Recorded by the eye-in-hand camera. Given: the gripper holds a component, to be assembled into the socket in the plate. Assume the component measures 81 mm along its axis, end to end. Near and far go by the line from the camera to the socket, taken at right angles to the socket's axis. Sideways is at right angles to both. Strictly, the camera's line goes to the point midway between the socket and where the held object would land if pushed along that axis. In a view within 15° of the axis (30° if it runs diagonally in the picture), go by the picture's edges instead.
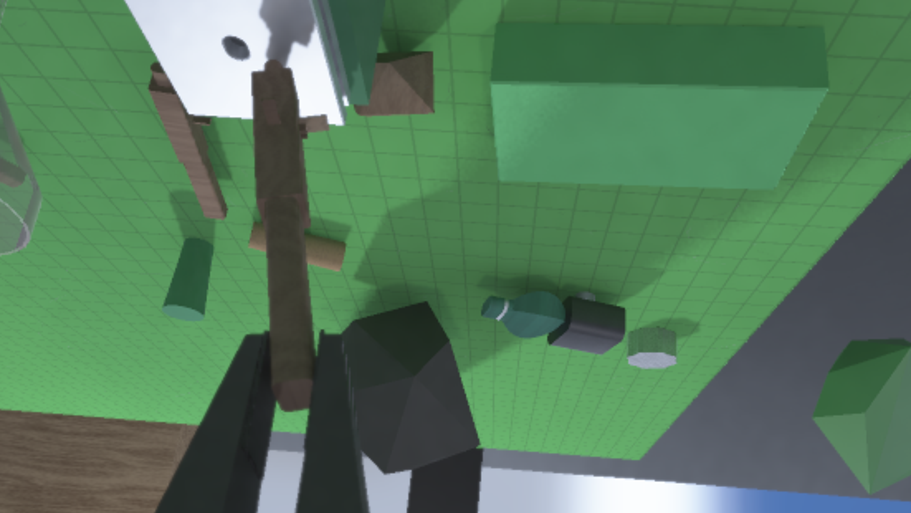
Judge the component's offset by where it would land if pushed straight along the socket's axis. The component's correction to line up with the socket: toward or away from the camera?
Toward
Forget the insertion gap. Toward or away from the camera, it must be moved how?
Toward the camera
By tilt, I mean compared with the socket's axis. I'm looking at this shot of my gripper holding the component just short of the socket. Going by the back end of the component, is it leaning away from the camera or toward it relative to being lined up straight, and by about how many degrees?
Toward the camera, 20.3°
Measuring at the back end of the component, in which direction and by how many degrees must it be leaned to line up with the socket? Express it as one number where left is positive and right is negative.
+8.4°
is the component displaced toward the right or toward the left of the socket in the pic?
toward the right
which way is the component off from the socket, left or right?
right
